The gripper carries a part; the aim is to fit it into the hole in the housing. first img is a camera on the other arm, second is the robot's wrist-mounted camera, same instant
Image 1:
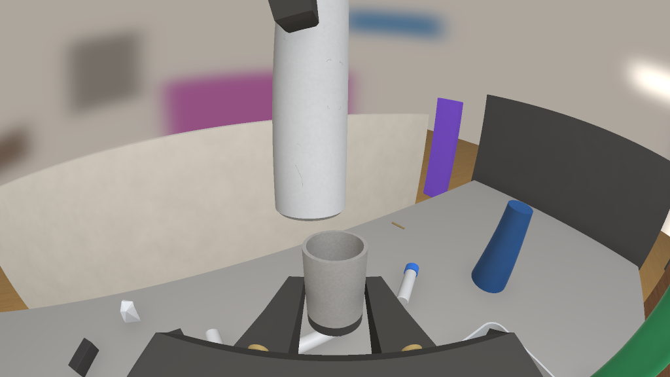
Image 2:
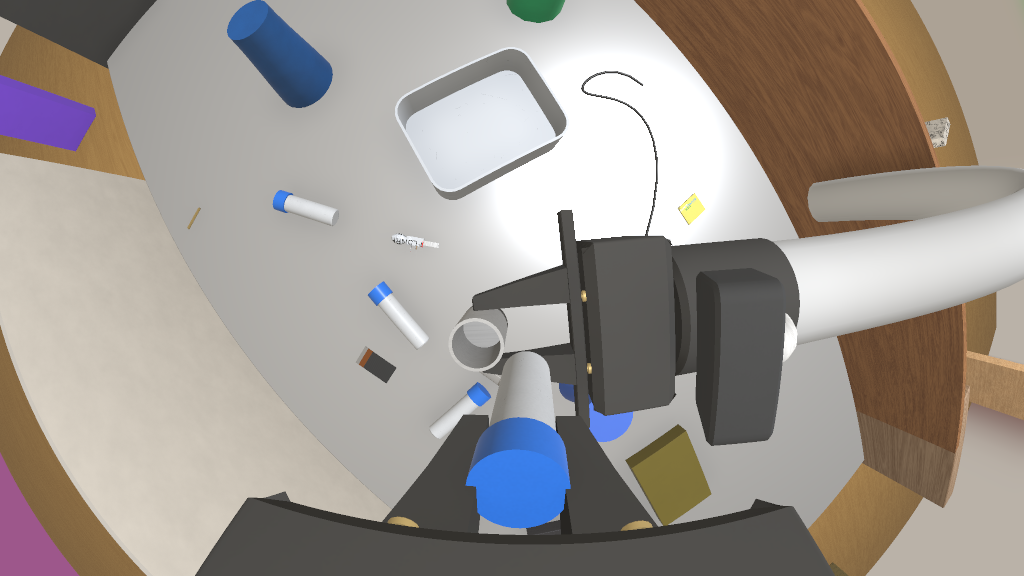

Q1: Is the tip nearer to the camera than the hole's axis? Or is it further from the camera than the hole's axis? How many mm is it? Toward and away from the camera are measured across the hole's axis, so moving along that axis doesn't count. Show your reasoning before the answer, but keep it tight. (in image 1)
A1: Image 1: tip at x=310, y=208, hole at x=334, y=244
Image 2: tip at x=526, y=372, hole at x=475, y=345
Let g be the gap along the axis, d the offset away from image 1's camera, and s the offset to the right in image 1
s ≈ -7.5 mm
In image 1 it looks 9.4 mm out along the axis: 0.87 g + 0.5 d + 0.02 s = 9.4
In image 2 it looks 22.3 mm across the axis (right is positive): -0.84 d - 0.55 s = 22.3
Solving: g = 23.4 mm, d = -21.6 mm
Answer: Nearer, 21.6 mm
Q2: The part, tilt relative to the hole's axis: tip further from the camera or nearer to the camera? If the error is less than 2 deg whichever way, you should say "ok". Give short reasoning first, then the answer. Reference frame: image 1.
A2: If it were straight, the part would be seen about 69° from end-on
It's seen about 70° from end-on
Its rear end leans 70 - 69 = 1° further from the camera, so its tip points nearer to the camera
Answer: ok
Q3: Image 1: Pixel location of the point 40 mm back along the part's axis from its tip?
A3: x=311, y=53
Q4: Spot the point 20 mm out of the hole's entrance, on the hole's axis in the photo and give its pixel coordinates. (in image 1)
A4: x=335, y=195
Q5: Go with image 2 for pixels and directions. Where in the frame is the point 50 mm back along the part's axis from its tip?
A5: x=521, y=436
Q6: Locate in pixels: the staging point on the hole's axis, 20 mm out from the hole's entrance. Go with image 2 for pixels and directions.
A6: x=469, y=359
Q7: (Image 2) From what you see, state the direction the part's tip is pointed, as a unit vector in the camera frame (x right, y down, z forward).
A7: [0.06, -0.13, 0.99]
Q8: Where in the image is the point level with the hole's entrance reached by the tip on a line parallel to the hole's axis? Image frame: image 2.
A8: x=526, y=354
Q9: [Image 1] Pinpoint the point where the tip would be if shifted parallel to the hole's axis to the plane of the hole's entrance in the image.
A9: x=313, y=280
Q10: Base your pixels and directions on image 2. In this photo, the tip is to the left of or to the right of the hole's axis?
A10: Right
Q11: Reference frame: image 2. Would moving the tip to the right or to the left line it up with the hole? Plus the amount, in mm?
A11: Left, 23.0 mm
